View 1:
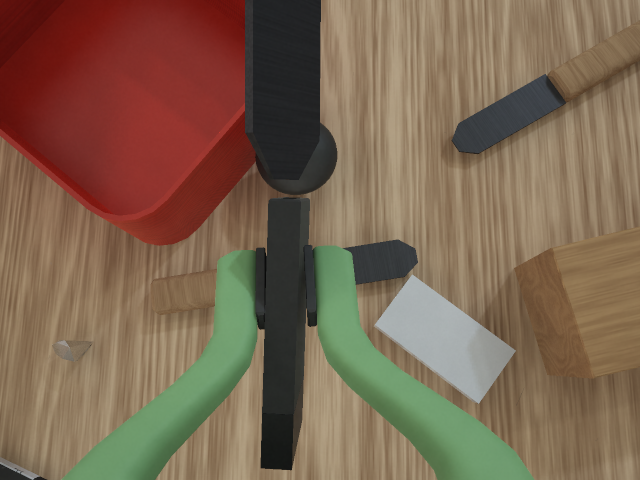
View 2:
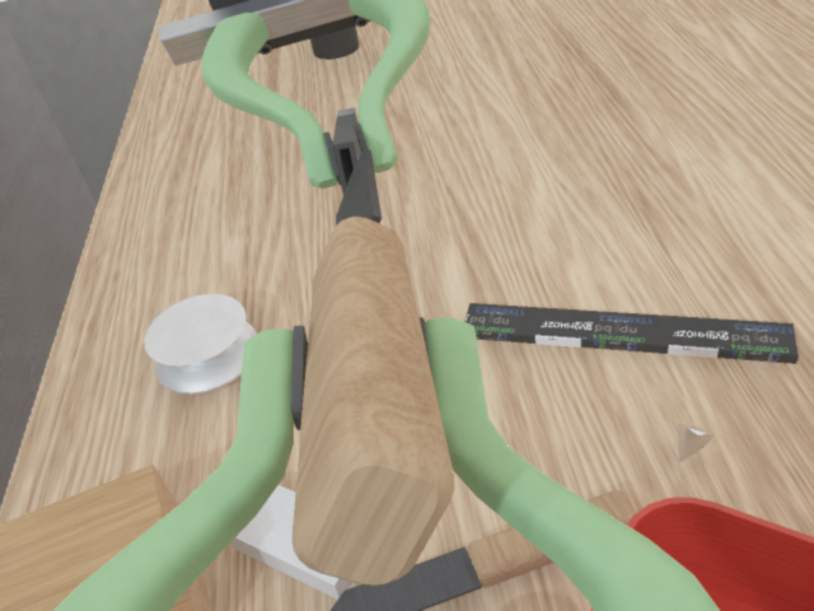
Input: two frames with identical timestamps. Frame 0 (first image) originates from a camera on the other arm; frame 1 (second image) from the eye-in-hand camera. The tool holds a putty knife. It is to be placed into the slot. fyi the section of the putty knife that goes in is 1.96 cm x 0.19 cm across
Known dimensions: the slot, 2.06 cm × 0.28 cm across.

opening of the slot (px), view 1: [291, 198]
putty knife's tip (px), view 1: [284, 179]
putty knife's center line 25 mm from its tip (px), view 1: [285, 44]
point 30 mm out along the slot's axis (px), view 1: [296, 41]
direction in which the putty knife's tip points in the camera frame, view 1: [-0.01, 1.00, 0.08]
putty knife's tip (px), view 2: [352, 176]
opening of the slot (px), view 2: [351, 185]
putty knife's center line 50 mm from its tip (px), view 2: [356, 239]
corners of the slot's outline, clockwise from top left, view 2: [338, 149], [349, 147], [363, 220], [353, 221]
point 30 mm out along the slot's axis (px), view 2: [349, 220]
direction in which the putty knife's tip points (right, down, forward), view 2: [-0.08, -0.42, 0.91]
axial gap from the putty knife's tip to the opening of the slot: 3.5 mm
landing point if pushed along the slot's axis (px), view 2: [352, 172]
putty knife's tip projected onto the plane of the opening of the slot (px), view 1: [284, 198]

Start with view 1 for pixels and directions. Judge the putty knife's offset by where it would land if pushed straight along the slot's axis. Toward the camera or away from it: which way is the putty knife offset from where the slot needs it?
Toward

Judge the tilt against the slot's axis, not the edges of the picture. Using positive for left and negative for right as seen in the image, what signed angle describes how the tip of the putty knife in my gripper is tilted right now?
-2°

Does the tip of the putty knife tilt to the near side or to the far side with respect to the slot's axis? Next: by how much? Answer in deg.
0 degrees

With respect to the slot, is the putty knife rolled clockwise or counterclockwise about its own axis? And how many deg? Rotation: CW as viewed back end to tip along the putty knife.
clockwise, 33 degrees

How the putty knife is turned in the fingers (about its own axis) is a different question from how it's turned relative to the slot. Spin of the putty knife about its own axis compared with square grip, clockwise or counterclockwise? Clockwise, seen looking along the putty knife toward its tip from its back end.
clockwise
